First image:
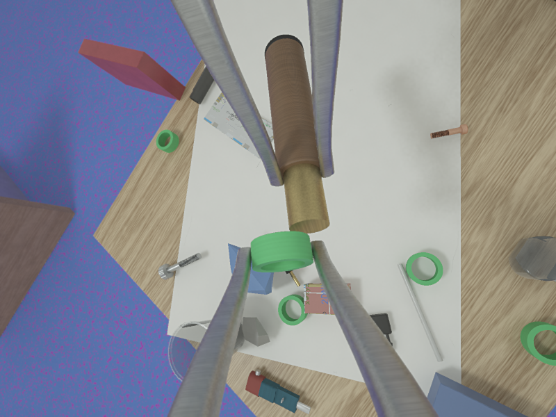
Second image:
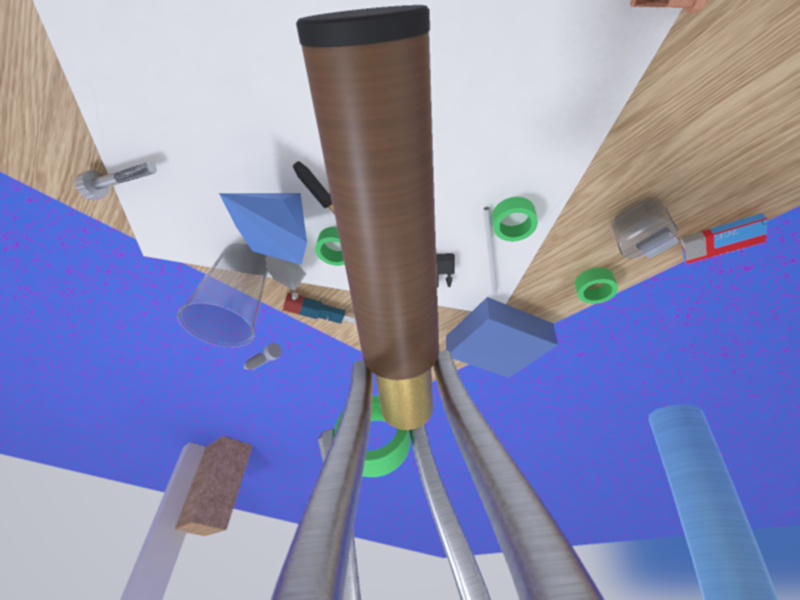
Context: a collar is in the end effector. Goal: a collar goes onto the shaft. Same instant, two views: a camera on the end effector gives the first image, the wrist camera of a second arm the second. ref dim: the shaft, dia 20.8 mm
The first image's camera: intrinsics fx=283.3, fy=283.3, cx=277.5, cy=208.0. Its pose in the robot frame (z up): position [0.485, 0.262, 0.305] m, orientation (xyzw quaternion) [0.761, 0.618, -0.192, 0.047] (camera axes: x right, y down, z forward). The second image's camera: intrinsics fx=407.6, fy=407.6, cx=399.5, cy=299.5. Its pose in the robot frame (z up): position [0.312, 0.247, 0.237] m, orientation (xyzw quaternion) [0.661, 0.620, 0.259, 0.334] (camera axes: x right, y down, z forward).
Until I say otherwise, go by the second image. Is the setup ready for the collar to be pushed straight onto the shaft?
Not yet. Shift the collar 15.4 mm right and 1.5 mm to the far side. Then guide it straight on.
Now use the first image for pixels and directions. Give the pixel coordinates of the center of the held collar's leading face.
(280, 240)
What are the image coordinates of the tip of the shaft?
(309, 227)
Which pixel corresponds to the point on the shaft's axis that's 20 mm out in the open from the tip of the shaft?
(315, 266)
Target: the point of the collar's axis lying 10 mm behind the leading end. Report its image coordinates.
(282, 260)
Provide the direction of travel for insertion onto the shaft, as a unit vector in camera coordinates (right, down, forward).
[-0.09, -0.91, 0.41]
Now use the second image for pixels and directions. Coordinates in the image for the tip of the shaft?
(407, 407)
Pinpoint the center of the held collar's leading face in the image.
(371, 425)
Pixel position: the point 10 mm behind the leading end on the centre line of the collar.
(374, 439)
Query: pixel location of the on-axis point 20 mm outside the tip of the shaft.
(410, 436)
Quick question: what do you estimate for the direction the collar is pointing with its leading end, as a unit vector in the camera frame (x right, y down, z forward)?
[-0.09, -0.76, -0.64]
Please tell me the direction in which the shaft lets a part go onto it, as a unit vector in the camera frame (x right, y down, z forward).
[-0.08, -0.78, -0.62]
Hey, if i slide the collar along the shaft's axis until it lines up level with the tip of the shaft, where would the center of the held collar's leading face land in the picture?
(369, 417)
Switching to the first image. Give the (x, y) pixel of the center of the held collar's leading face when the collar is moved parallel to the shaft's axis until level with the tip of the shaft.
(279, 230)
